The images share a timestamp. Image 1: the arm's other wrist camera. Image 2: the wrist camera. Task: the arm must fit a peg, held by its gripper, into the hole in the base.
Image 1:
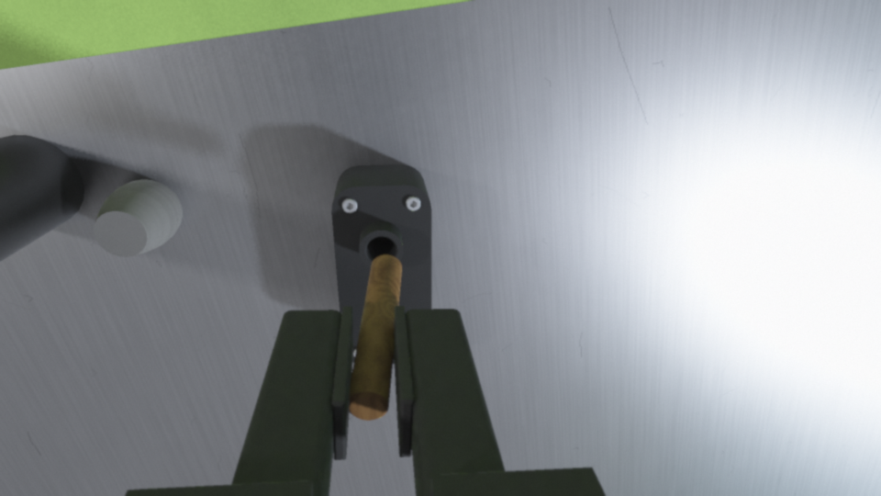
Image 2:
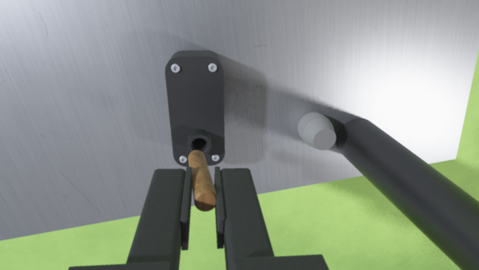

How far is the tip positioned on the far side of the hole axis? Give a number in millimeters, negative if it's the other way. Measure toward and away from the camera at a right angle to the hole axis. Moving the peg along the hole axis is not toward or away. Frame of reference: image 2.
1
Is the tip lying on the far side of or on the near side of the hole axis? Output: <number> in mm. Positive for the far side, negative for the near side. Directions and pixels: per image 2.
1
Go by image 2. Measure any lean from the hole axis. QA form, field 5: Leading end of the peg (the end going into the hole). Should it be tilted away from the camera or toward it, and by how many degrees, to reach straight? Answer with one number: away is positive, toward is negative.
-10°
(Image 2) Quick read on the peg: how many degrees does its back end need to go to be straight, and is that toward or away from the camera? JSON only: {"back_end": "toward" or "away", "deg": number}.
{"back_end": "away", "deg": 10}
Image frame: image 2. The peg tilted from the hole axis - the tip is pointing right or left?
left
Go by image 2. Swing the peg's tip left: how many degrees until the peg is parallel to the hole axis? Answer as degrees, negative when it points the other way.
-5
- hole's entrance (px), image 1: (381, 250)
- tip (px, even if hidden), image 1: (386, 266)
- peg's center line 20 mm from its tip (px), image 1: (380, 314)
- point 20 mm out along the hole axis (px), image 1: (382, 282)
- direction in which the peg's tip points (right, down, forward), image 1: [-0.01, -0.55, 0.84]
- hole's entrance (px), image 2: (199, 145)
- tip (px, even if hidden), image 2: (196, 157)
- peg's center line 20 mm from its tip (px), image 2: (199, 172)
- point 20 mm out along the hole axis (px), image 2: (198, 164)
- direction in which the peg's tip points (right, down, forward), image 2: [-0.21, -0.24, 0.95]
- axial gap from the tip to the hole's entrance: 12 mm
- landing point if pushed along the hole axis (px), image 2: (196, 147)
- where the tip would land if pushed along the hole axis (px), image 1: (386, 248)
